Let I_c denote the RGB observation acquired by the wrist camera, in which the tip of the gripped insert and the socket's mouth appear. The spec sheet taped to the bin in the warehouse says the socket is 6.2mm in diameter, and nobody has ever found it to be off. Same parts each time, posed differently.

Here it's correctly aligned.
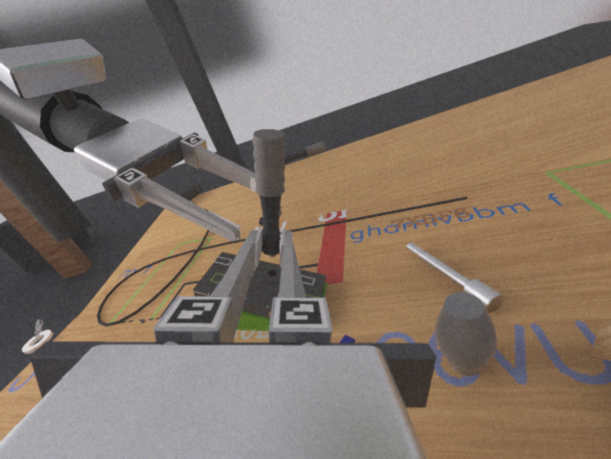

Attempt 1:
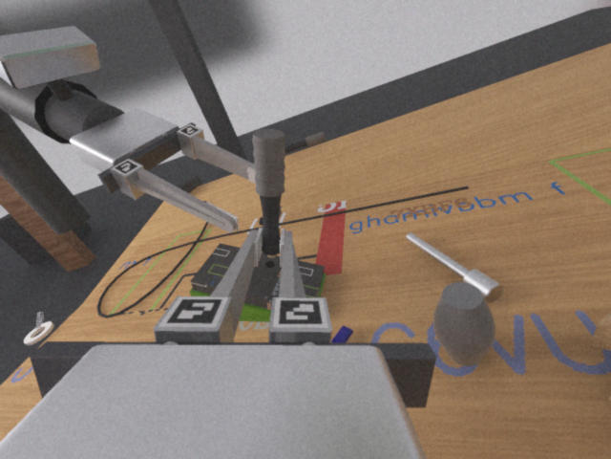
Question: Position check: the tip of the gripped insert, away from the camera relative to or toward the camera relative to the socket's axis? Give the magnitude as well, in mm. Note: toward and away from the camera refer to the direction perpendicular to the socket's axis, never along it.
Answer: 2.5 mm toward
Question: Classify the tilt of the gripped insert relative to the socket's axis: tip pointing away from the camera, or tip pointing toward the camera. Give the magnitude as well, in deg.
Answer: 2° toward
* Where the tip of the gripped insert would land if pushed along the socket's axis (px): (272, 266)

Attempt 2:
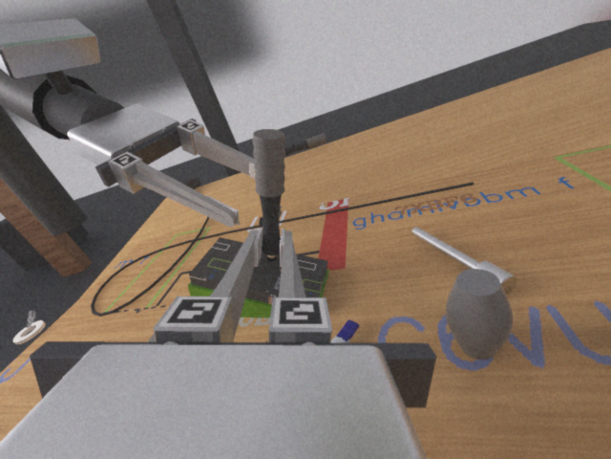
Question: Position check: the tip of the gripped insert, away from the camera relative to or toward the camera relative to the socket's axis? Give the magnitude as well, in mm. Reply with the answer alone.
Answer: 0.1 mm toward
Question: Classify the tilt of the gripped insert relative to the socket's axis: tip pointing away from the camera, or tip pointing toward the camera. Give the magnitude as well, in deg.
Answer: 0°
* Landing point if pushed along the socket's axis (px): (272, 258)

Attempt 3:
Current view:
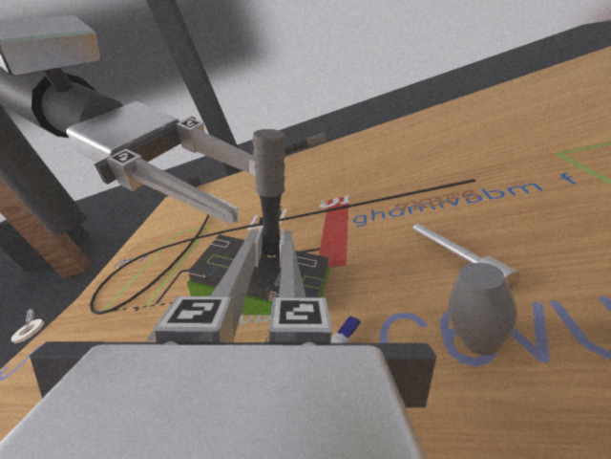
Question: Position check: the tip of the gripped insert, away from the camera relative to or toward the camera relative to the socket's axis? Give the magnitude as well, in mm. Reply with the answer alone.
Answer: 0.1 mm toward
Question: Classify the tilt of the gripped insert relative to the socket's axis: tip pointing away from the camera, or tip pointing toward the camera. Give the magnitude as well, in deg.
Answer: 0°
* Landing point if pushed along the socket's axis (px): (271, 255)

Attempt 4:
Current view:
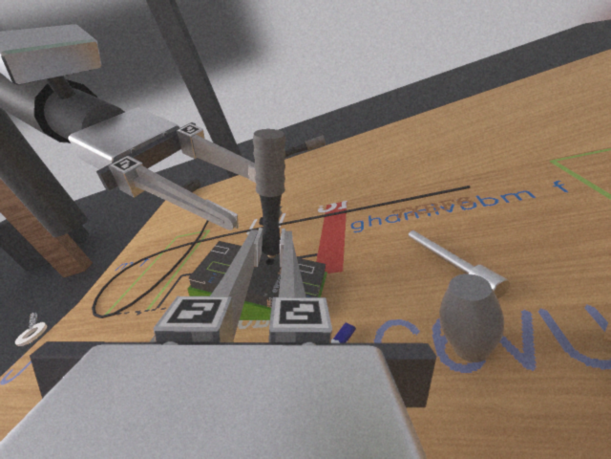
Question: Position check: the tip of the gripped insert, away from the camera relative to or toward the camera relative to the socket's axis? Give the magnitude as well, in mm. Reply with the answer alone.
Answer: 1.0 mm toward
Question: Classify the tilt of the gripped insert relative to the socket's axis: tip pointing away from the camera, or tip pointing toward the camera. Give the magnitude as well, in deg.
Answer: 0°
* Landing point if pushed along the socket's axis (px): (272, 262)

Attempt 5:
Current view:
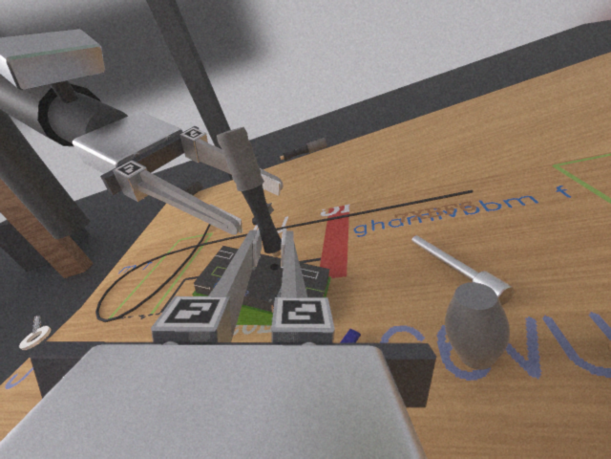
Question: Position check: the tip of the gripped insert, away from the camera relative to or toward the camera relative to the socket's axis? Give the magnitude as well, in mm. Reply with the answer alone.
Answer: 1.0 mm toward
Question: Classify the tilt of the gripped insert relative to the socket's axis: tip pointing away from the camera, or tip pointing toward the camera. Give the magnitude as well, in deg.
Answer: 12° toward
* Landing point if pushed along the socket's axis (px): (277, 267)

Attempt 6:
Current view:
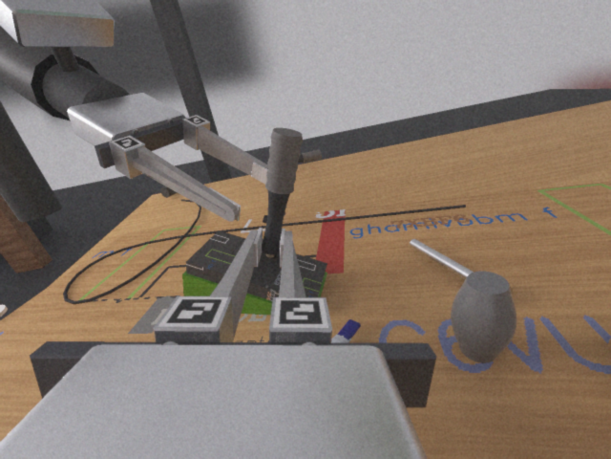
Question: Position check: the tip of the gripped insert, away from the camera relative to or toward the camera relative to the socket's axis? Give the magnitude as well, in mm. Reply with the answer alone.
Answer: 0.0 mm
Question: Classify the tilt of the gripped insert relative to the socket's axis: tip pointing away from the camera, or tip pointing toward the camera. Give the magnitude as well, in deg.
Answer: 0°
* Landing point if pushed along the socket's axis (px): (270, 255)
